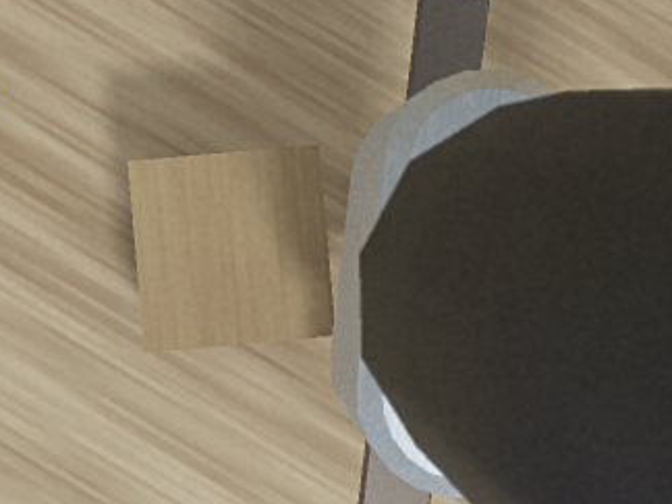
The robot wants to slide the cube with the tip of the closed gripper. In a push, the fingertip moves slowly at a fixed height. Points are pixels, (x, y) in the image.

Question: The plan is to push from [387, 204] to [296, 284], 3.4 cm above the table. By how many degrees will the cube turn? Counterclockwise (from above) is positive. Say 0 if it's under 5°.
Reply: -21
